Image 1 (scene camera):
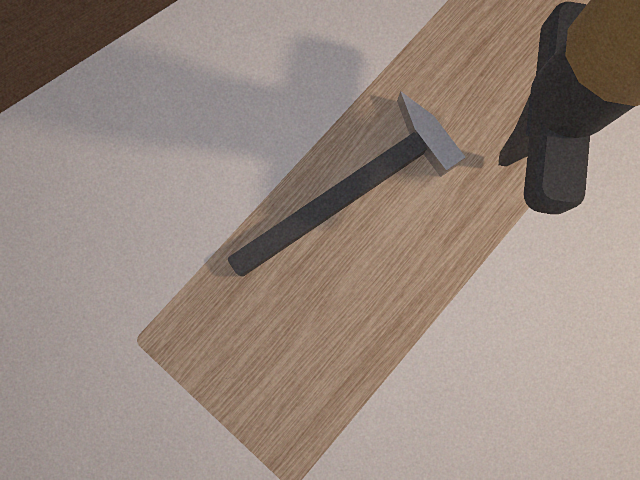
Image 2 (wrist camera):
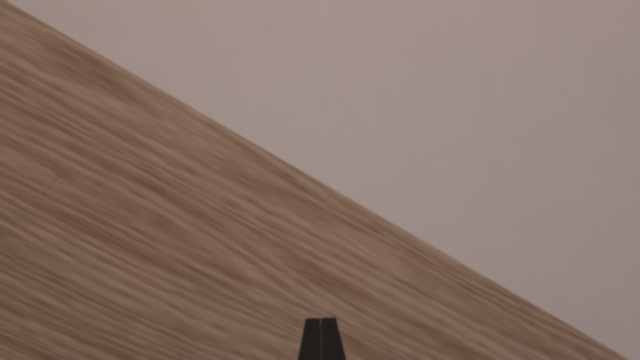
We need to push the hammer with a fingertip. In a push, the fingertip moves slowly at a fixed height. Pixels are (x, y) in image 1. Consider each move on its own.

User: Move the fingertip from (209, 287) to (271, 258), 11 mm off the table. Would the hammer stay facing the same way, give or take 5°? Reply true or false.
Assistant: true

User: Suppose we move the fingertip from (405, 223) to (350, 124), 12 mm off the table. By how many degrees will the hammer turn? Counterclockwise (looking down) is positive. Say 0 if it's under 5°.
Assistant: -53

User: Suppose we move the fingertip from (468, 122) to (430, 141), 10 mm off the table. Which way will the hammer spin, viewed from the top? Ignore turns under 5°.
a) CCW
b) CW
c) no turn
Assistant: c

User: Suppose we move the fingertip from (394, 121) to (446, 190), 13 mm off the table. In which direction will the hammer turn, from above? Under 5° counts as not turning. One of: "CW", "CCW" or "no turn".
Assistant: CCW

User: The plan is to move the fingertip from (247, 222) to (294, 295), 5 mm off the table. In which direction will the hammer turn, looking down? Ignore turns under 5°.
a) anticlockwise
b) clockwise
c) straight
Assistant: a

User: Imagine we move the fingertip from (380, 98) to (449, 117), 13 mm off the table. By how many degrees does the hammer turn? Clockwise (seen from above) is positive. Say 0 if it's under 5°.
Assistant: 48
